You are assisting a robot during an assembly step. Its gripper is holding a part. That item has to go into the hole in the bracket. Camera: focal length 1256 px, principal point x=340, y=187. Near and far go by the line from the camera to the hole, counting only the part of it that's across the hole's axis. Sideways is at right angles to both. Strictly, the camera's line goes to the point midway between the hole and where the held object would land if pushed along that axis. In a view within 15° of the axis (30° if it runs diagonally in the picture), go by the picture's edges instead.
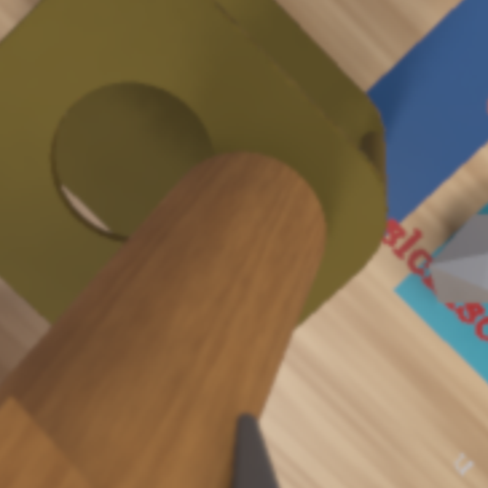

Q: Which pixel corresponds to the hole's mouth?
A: x=132, y=164
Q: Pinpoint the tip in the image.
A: x=244, y=231
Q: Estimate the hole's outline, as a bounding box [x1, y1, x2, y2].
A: [50, 82, 214, 243]
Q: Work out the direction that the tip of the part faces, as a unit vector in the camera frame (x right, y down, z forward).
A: [0.11, -0.27, 0.96]
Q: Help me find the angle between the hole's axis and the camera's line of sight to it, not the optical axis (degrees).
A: 17°
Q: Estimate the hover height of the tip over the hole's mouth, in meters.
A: 0.0022 m
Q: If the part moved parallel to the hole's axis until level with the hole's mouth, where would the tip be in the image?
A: x=246, y=227
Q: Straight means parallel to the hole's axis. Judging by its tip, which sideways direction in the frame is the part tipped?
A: Right
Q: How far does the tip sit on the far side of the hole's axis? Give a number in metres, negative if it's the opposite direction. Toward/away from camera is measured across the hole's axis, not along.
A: 0.0003
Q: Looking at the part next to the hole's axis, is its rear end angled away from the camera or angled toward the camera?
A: away
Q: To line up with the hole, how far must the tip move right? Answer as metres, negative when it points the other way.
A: -0.0203
